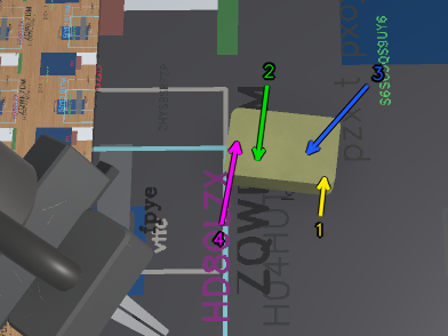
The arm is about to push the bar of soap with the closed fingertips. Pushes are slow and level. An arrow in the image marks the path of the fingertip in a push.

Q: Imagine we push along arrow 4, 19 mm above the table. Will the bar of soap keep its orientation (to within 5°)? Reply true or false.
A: false
